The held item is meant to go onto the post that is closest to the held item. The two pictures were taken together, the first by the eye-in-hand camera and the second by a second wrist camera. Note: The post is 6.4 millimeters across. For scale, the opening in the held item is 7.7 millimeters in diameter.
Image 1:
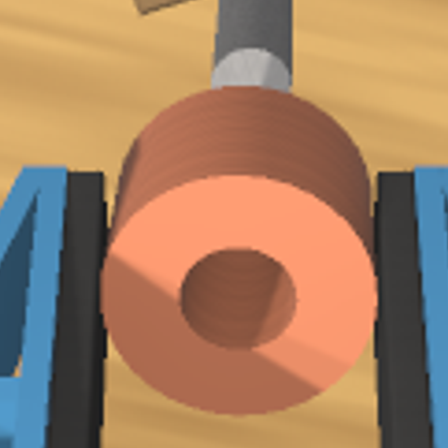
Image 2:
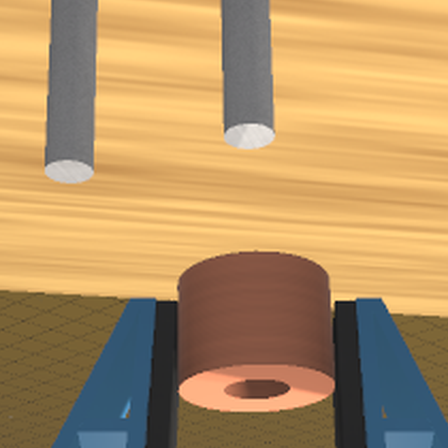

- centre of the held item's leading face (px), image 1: (244, 199)
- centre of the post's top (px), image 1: (251, 85)
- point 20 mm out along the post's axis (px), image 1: (244, 208)
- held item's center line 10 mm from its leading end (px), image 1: (240, 271)
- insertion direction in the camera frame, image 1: [0.03, -0.46, 0.89]
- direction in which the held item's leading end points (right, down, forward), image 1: [0.03, -0.46, 0.89]
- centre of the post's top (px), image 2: (249, 136)
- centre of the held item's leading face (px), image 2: (253, 281)
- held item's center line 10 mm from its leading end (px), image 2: (256, 360)
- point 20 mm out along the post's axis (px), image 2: (253, 284)
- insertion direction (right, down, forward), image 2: [-0.03, -0.93, 0.37]
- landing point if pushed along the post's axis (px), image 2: (249, 137)
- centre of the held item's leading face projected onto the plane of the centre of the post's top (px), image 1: (250, 81)
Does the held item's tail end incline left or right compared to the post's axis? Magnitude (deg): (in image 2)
0°
